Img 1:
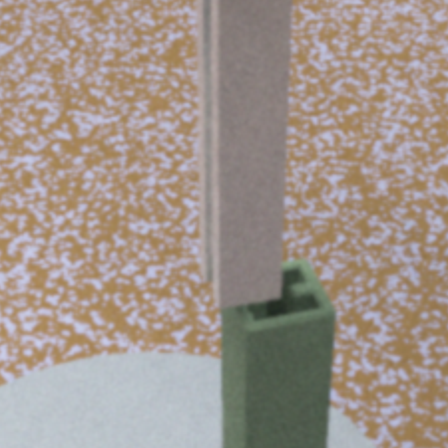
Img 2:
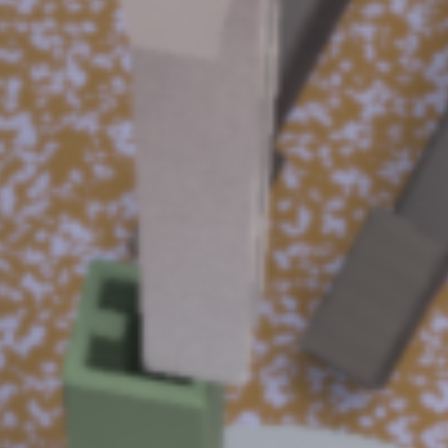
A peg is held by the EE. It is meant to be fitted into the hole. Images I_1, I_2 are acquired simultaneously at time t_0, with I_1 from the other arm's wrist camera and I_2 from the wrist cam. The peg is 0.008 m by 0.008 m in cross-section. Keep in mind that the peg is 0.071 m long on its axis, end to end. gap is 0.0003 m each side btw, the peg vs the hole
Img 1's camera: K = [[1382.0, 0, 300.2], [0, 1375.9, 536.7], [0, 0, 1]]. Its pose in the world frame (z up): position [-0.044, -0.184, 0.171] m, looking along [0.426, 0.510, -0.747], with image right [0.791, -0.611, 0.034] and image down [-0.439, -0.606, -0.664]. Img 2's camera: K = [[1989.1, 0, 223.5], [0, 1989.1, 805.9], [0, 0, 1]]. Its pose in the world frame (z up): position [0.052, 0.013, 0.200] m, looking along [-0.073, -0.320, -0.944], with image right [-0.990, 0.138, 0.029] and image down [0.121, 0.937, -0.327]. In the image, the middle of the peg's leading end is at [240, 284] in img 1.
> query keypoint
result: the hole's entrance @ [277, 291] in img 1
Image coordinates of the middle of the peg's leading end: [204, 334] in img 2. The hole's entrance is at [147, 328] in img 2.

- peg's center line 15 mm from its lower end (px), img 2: [205, 221]
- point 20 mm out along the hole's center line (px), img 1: [281, 153]
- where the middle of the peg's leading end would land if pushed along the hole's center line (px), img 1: [240, 295]
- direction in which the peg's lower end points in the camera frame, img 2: [-0.01, 0.32, 0.95]
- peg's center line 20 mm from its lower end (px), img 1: [241, 141]
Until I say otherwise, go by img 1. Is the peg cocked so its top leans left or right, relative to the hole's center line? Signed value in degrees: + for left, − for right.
0
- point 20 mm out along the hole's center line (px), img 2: [145, 171]
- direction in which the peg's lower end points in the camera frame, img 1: [-0.04, 0.68, 0.74]
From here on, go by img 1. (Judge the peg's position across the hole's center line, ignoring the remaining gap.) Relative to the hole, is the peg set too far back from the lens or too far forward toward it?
Too far forward toward the lens, 1 mm.
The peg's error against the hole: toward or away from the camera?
Toward
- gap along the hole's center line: 0.2 cm
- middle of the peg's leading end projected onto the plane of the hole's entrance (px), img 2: [203, 346]
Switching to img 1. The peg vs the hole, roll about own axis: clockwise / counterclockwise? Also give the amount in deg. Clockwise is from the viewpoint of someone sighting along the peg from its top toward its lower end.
0°
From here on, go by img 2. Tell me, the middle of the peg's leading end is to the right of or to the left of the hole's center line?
right
